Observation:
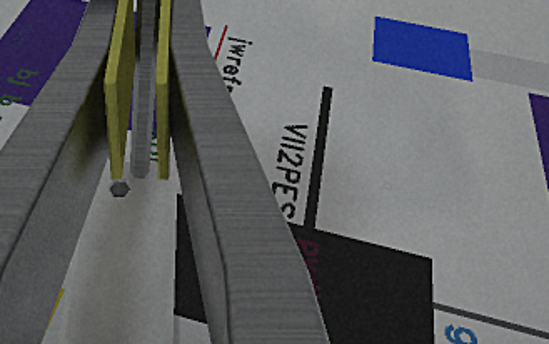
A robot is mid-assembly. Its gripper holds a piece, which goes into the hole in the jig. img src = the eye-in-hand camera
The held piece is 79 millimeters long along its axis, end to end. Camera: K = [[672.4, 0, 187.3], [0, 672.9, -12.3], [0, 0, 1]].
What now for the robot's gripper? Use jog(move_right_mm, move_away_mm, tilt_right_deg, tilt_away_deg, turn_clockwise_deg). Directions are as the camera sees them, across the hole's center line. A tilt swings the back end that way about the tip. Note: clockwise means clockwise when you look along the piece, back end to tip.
jog(-5.8, -4.7, -1, 6, 0)
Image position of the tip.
x=139, y=171
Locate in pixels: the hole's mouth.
x=119, y=187
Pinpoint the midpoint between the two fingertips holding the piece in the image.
x=149, y=18
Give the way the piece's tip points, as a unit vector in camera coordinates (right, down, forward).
[-0.08, 0.73, 0.67]
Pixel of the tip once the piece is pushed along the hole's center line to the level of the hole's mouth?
x=139, y=174
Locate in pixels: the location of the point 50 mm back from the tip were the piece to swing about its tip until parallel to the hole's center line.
x=140, y=45
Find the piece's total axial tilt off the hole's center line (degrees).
7°
